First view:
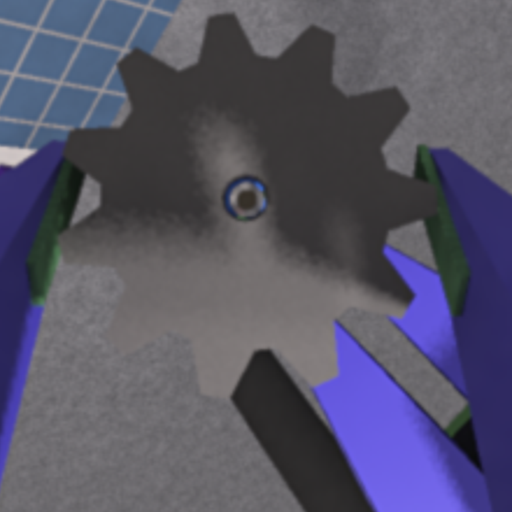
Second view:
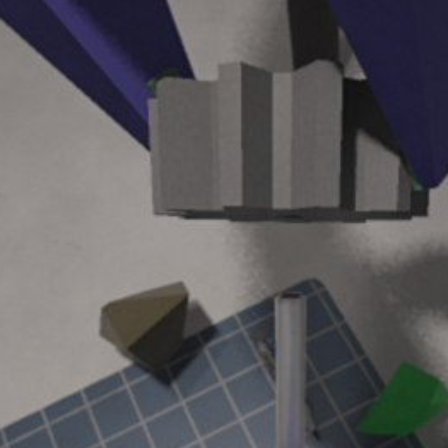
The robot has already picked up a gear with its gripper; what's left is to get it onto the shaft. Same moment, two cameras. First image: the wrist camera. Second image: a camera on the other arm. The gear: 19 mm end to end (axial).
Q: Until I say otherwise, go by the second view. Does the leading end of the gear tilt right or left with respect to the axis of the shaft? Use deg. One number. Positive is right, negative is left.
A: -1
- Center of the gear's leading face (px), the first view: (245, 199)
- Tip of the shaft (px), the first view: (247, 199)
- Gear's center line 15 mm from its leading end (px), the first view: (245, 197)
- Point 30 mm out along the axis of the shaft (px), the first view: (243, 197)
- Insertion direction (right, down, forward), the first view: [0.03, 0.17, 0.98]
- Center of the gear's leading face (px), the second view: (290, 216)
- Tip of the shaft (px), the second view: (290, 292)
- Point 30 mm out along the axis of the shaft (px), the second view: (290, 118)
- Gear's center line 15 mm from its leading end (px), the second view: (291, 127)
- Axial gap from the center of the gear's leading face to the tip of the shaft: 14 mm
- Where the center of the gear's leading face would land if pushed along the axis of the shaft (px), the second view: (290, 292)
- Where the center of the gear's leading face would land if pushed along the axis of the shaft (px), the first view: (247, 200)
